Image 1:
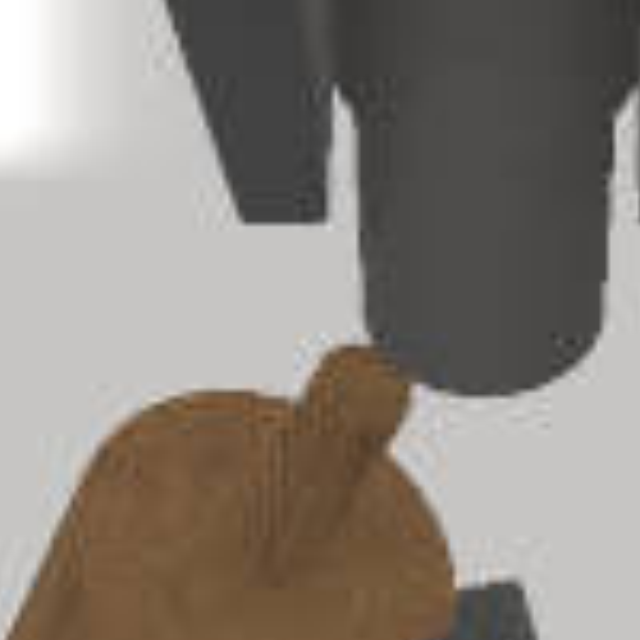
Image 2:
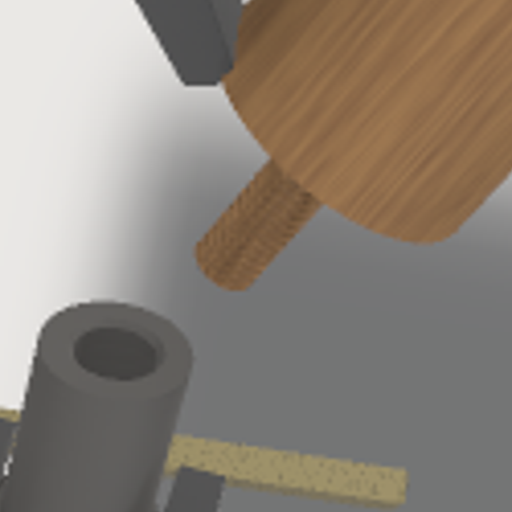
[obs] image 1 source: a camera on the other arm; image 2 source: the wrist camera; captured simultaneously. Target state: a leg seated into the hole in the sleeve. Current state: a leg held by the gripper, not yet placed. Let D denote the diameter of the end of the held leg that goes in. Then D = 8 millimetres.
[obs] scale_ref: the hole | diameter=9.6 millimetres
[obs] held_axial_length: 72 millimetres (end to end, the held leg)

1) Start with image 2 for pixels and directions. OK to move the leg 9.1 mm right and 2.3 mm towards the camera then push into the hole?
No. That move goes the wrong way. Swing the leg's rear end 22 degrees left and 2 degrees away from the camera, pivoting on its tip. Shift the leg 9.1 mm left and 2.3 mm towards the camera. Then slide it straight in.

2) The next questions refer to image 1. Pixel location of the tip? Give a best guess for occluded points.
(367, 381)

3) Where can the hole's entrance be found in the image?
(483, 303)

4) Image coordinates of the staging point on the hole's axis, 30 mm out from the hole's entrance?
(482, 548)

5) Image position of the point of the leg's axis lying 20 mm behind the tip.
(282, 528)

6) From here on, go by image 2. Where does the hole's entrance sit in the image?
(117, 348)

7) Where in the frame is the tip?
(222, 266)

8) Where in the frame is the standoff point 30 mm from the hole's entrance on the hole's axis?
(173, 123)

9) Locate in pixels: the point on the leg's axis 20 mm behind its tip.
(326, 146)

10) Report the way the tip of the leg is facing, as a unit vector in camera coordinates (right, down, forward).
[-0.63, 0.71, 0.32]

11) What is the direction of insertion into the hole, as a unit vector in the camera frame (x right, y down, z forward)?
[-0.29, 0.88, 0.36]

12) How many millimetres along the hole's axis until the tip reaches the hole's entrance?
12.4 mm

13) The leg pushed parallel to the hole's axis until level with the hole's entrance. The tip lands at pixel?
(197, 353)

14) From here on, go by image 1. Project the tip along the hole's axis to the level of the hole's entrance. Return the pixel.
(362, 273)

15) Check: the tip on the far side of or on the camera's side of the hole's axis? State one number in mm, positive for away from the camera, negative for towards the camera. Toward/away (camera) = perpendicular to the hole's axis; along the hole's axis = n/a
3.2
